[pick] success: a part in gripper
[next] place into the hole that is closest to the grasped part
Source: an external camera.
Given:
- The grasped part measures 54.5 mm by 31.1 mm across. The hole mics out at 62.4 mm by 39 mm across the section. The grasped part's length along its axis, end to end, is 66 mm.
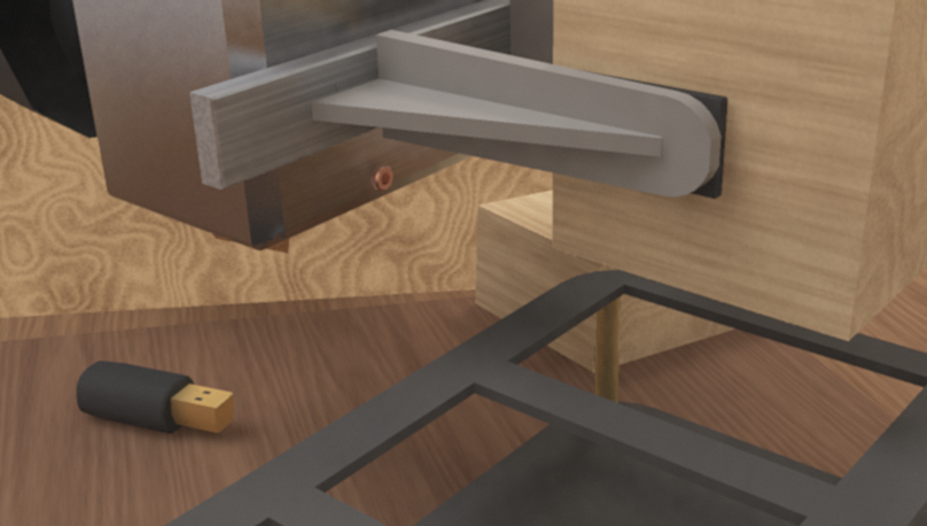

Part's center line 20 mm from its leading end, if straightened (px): [741, 147]
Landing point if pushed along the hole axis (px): [726, 359]
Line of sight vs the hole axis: 60°

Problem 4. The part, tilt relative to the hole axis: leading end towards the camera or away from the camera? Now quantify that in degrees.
1° away

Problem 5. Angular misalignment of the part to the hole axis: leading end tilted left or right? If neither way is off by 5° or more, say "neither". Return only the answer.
neither
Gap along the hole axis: 0.020 m
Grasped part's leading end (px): [733, 257]

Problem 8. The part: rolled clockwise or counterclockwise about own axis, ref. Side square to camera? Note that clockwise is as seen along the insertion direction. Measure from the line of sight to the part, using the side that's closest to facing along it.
Clockwise
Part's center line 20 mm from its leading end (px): [742, 148]

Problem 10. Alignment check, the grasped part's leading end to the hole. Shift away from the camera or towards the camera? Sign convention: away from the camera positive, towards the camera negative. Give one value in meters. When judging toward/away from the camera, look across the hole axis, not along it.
-0.004

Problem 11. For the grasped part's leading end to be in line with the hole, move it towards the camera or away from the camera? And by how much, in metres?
0.004 m towards
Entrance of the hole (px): [713, 369]
